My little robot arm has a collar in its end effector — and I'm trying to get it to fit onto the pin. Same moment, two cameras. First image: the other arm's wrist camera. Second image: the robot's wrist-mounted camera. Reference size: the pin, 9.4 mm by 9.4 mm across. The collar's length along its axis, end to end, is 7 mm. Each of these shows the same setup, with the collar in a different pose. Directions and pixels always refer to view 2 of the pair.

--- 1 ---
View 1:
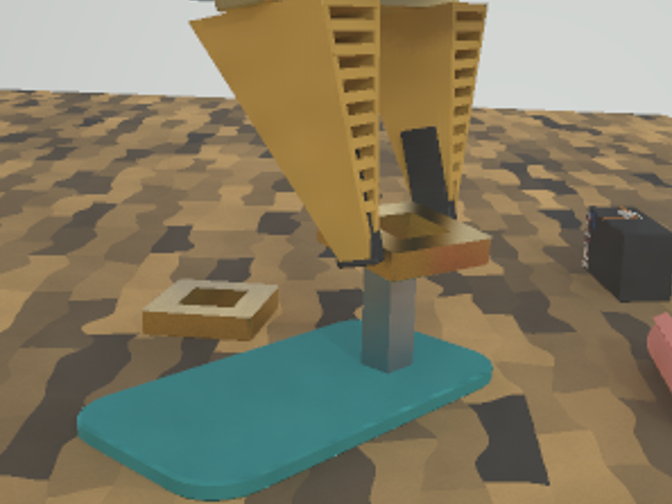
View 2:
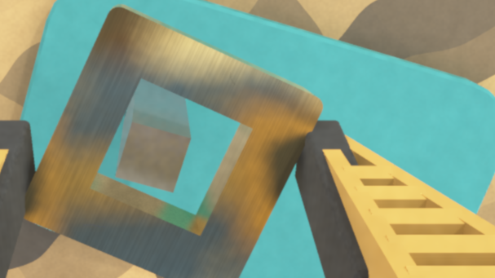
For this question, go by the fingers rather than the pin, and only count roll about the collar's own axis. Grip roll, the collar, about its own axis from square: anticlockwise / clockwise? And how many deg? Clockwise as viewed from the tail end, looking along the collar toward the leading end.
25° clockwise
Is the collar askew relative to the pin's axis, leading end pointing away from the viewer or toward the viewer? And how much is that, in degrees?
6° away
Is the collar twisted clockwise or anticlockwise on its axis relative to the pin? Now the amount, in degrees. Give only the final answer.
8° clockwise
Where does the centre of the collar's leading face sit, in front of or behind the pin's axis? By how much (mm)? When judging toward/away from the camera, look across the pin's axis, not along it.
4 mm in front

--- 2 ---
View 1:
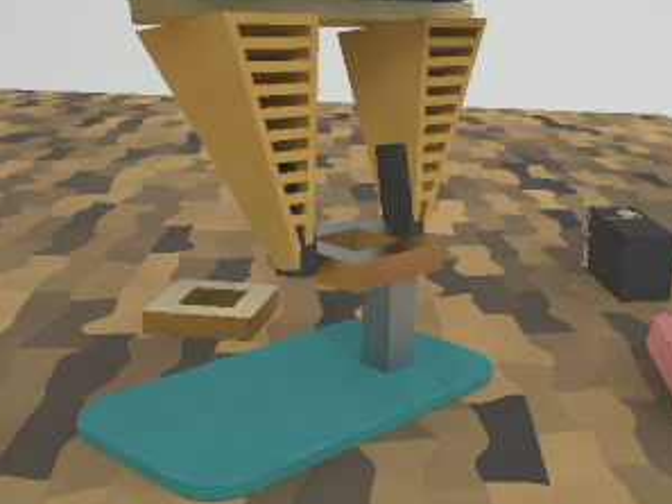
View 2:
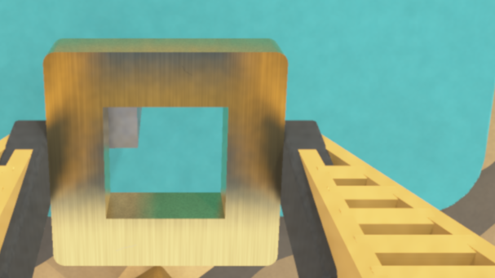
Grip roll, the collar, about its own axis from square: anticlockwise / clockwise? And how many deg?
0°
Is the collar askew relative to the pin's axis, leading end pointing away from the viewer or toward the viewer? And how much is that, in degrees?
0°
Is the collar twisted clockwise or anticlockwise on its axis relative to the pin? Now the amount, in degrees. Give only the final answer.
0°
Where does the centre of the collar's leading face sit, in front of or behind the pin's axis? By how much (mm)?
2 mm behind

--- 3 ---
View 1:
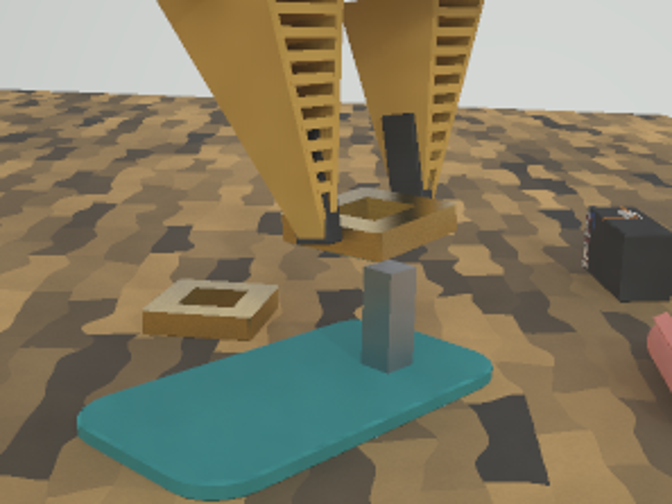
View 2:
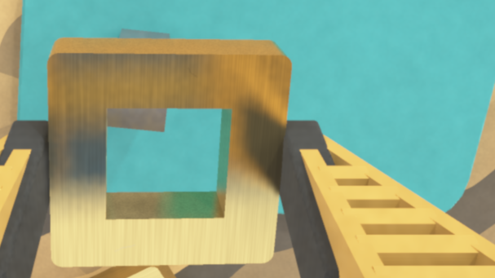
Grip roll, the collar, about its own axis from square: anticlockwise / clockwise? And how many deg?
2° clockwise
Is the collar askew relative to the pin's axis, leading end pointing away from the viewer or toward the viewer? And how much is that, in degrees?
1° toward
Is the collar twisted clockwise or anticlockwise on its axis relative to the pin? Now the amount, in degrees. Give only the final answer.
4° anticlockwise
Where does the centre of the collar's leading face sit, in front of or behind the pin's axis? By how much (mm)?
3 mm behind

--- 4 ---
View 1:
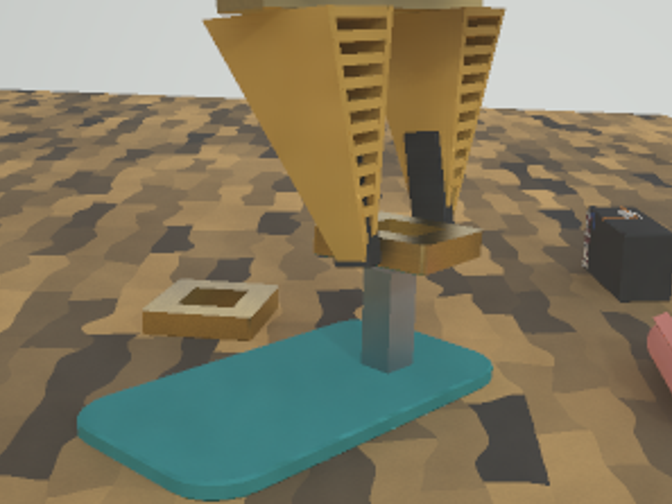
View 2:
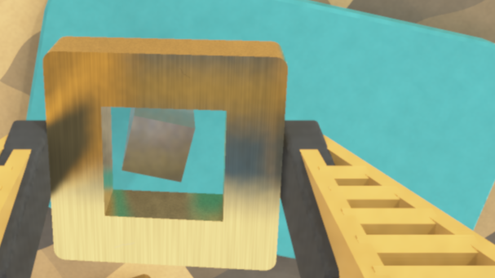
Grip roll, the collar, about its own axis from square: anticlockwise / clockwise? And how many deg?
0°
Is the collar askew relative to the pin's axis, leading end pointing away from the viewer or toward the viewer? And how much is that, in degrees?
1° away
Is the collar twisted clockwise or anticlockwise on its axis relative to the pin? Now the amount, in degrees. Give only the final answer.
13° anticlockwise
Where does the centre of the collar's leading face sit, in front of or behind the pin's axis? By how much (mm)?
3 mm in front
